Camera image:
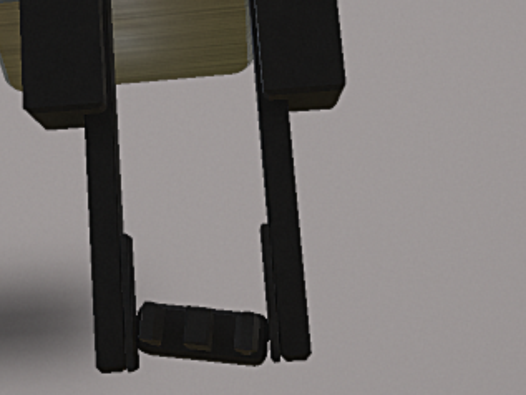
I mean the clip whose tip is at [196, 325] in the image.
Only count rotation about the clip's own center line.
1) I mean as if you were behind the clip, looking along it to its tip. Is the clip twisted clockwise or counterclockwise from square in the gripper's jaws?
Counterclockwise
